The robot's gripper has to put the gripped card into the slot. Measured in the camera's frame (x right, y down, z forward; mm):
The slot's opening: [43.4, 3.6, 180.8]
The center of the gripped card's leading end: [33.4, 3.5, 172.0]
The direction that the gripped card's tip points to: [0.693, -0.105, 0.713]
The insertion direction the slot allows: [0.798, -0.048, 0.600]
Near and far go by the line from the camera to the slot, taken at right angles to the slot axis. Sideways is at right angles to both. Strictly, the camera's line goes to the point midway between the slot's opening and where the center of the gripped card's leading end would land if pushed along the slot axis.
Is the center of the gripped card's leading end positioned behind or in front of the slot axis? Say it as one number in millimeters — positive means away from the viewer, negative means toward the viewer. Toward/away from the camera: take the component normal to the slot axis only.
-1

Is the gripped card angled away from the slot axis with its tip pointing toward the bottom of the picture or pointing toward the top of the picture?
up

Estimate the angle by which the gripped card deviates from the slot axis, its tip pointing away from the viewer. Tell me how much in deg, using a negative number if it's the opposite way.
9

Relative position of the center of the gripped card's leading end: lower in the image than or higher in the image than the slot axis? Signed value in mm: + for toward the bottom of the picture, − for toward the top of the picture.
-1
